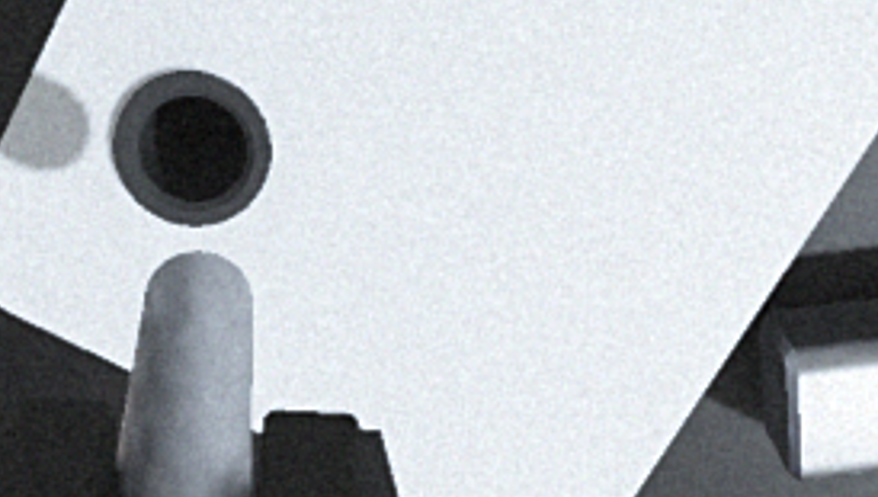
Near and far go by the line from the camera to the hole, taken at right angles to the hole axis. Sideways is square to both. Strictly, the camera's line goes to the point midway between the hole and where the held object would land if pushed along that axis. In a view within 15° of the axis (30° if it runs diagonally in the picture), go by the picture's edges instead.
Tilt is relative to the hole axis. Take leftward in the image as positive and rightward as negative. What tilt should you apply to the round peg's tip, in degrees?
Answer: -4.6°
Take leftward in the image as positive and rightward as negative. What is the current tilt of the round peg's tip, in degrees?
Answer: 4.6°
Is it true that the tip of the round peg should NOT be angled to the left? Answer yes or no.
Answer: yes
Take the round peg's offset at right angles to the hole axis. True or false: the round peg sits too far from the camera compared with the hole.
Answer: True
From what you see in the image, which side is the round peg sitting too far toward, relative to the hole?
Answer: The right
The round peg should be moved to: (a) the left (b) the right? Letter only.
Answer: a
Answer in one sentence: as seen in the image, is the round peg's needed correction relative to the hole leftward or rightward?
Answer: Its needed correction is leftward.
